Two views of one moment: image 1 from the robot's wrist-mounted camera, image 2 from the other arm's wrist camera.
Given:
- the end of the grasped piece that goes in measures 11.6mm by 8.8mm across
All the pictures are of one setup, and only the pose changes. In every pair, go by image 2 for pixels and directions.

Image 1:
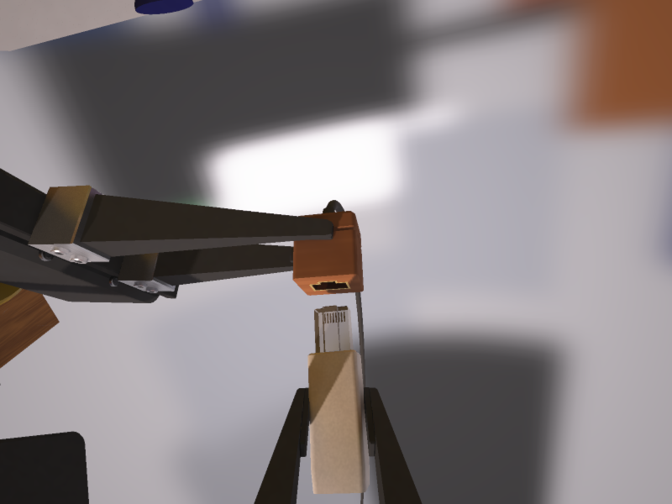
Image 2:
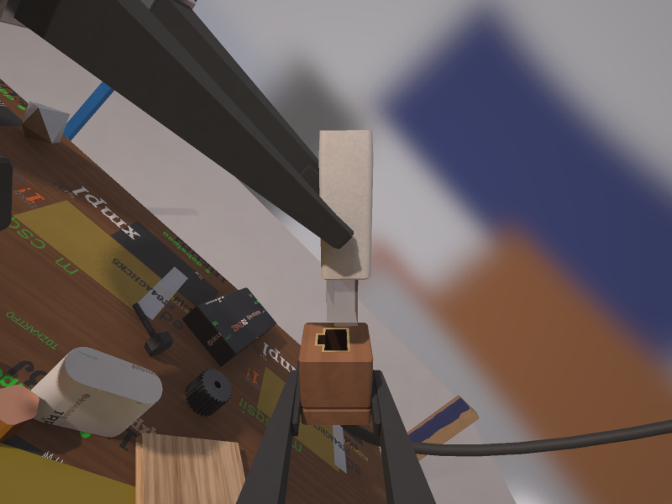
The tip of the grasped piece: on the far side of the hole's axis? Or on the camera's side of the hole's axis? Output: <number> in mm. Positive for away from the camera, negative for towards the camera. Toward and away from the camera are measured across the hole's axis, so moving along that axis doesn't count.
0.2
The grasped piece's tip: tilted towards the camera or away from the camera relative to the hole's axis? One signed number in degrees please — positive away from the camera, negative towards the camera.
-2
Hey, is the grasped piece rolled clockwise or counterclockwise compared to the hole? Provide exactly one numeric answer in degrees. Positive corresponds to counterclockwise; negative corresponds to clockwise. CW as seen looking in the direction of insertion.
1
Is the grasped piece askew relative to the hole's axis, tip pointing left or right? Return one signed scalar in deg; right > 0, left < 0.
1
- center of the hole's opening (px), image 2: (335, 339)
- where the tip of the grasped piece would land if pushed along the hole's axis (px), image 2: (344, 339)

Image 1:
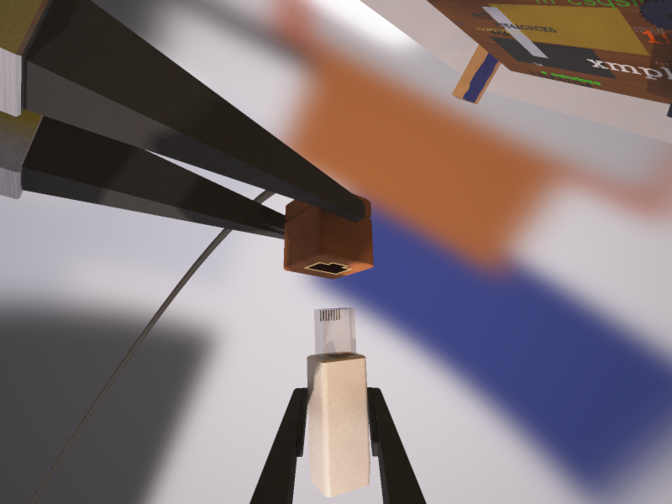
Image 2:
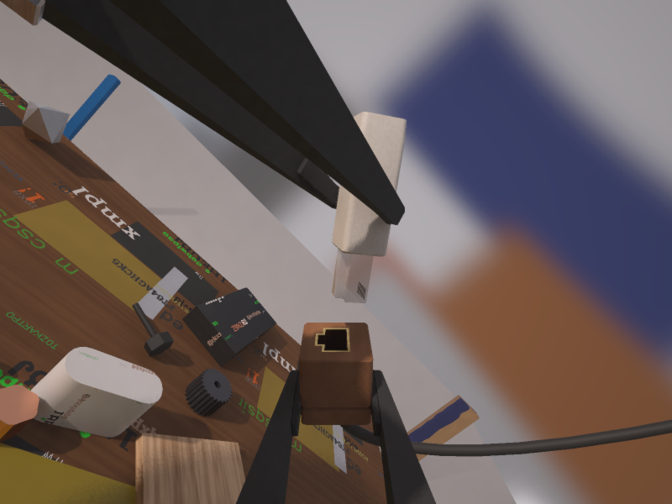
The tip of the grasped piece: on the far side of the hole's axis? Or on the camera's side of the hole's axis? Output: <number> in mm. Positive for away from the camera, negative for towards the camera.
6.1
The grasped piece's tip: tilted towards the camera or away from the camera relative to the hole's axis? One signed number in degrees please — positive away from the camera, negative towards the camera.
-8
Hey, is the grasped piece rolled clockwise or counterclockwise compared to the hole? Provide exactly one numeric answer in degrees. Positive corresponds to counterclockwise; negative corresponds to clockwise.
12
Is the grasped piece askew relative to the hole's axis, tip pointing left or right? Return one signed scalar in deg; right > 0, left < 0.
-8
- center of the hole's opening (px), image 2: (335, 339)
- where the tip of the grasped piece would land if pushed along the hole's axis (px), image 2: (349, 329)

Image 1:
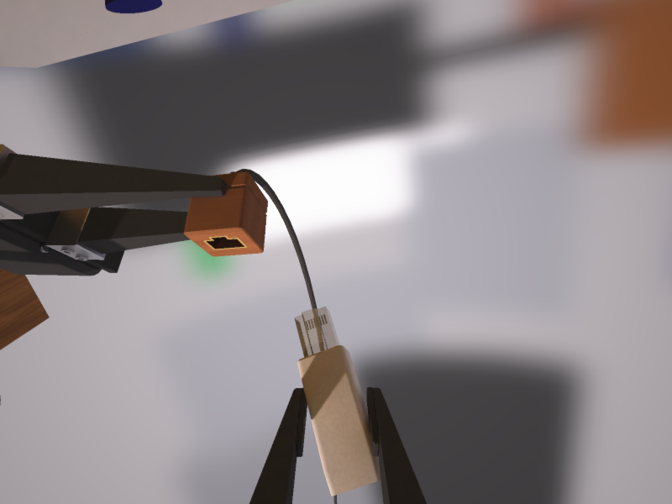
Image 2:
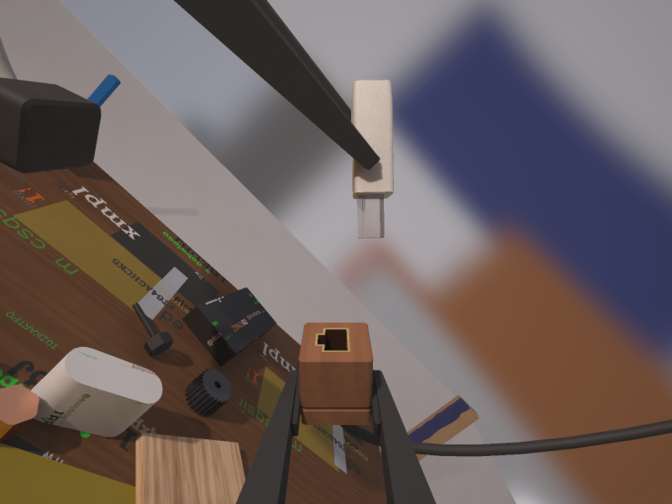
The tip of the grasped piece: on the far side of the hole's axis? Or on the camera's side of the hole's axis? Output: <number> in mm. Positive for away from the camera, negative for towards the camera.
30.3
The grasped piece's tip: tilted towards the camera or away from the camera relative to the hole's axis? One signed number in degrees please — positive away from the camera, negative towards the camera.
-17
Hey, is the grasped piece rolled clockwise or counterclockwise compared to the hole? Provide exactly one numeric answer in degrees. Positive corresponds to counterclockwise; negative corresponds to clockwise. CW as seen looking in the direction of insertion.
1
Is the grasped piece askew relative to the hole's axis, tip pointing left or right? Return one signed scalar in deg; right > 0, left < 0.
2
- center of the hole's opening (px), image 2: (335, 339)
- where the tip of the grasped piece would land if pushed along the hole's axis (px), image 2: (371, 297)

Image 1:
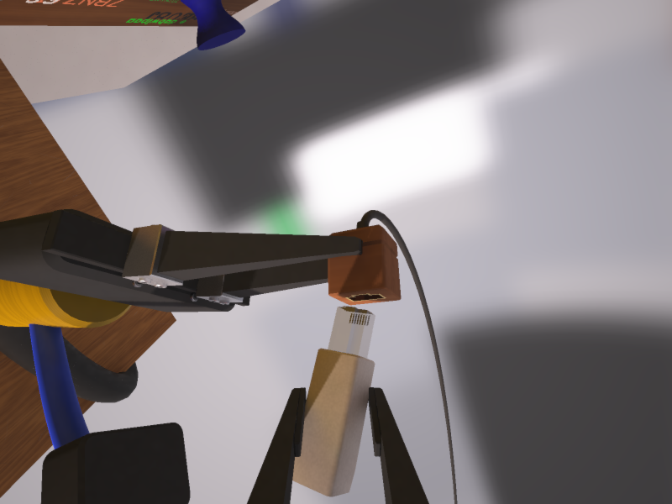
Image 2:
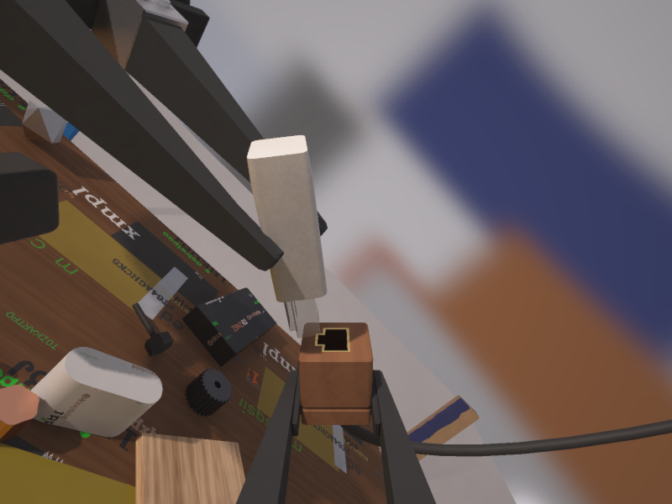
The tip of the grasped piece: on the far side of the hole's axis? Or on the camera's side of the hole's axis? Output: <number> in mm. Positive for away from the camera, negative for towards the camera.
-0.4
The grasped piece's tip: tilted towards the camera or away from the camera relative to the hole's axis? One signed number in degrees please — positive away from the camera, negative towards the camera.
13
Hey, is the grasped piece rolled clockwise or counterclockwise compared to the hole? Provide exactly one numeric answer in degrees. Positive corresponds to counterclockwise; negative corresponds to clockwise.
6
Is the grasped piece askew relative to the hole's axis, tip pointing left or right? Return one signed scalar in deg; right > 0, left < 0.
6
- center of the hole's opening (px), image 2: (335, 339)
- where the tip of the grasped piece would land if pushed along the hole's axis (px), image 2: (308, 340)

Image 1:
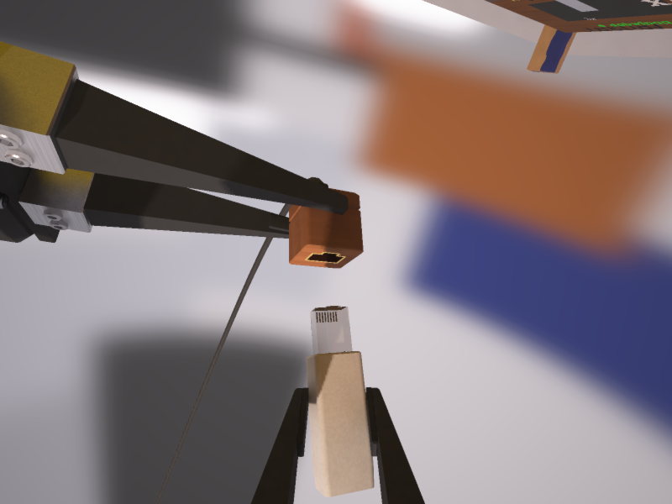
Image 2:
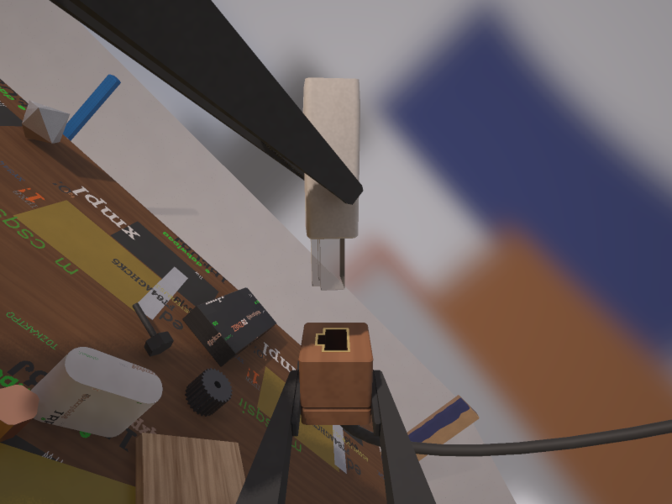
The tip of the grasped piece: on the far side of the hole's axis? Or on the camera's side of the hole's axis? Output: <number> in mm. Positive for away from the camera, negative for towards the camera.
0.0
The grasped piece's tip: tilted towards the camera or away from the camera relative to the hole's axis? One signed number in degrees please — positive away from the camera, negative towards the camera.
-3
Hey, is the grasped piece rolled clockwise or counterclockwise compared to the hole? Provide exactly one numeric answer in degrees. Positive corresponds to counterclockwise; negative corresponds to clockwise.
6
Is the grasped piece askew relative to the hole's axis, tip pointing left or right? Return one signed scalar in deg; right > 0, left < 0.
0
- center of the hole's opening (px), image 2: (335, 339)
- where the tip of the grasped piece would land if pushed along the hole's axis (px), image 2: (330, 339)

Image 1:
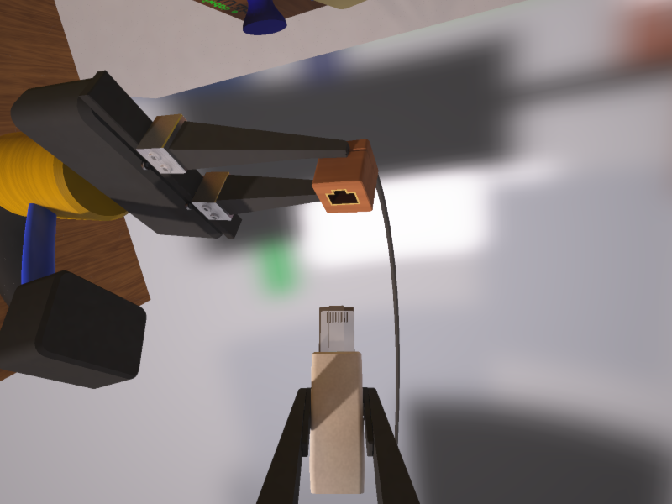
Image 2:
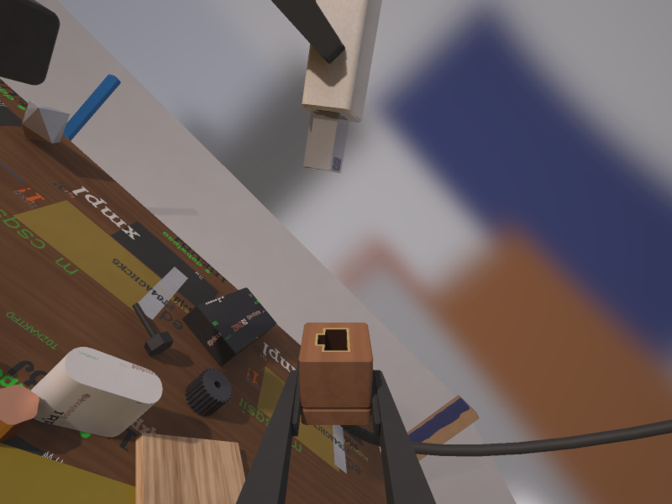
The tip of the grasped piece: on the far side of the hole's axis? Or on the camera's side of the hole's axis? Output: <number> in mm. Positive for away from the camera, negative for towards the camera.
7.1
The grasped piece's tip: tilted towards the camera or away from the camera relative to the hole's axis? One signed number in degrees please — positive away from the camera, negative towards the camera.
-7
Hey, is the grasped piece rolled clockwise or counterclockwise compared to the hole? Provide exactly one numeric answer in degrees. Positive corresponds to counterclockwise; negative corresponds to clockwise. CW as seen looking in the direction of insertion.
-16
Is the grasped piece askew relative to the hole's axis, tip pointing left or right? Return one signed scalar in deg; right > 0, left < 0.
-9
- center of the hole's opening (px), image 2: (335, 339)
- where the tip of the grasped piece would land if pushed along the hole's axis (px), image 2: (326, 327)
